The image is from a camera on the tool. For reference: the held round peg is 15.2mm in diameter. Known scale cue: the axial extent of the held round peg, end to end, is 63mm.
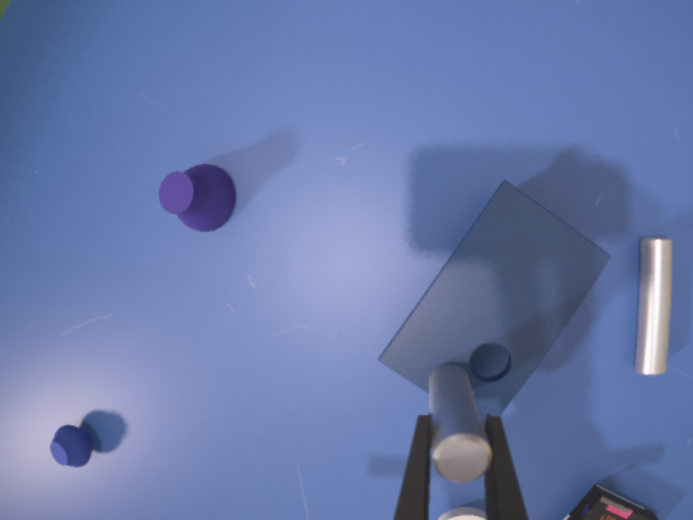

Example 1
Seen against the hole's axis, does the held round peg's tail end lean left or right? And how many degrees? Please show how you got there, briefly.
Tip at (448, 381)
50 mm back along its center line: (458, 439)
If it were straight, that would be at (454, 435)
The difference has a component of 3.6 px right
At about 3.6 px/mm, that's 3.6 / 3.6 = 1.0 mm
Its tail end leans asin(1.0 / 50) = 1° that way, so its tip points left
Answer: 1° right

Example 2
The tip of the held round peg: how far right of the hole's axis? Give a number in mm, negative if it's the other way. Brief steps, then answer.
Tip at (448, 381), hole at (490, 362)
Gap along the axis ≈ 1.4 mm
Pushed straight in, it lands at (448, 380)
Its miss has a component of 45.1 px left
Scale that way ≈ 2.62 px/mm
Offset = 45.1 / 2.62 = 17.2 mm
Answer: -17.2

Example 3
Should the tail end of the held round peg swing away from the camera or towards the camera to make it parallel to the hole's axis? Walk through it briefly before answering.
If it were straight, the held round peg would be seen about 18° from end-on
It's seen about 20° from end-on
Its tail end leans 20 - 18 = 2° away from the camera, so its tip points towards the camera
Answer: Towards
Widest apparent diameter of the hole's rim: 43 px
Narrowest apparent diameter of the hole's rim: 39 px
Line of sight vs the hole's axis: 17°
